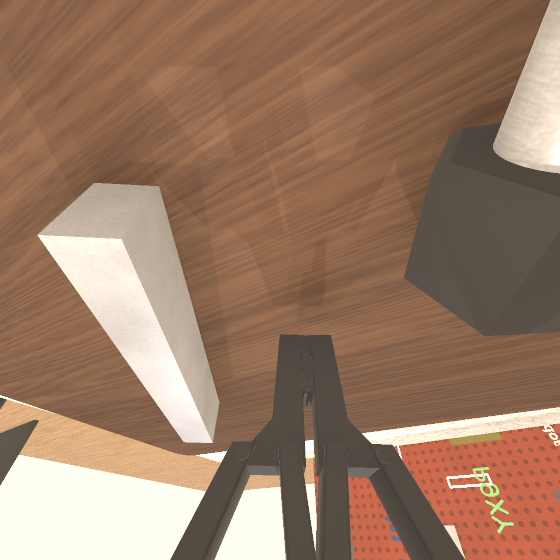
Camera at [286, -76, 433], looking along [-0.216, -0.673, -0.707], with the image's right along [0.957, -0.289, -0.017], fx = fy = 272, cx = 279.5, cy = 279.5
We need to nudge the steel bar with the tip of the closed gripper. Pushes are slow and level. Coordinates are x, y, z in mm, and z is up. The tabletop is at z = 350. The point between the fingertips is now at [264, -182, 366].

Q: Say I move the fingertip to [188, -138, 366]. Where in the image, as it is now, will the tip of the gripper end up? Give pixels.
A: [94, 314]

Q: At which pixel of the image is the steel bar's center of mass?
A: [176, 362]

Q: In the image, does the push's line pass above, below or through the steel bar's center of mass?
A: Above it

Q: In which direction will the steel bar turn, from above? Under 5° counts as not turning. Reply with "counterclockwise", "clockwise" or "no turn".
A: counterclockwise

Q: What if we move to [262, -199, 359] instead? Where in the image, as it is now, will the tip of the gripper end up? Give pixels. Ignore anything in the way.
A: [305, 351]

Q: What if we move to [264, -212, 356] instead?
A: [315, 357]
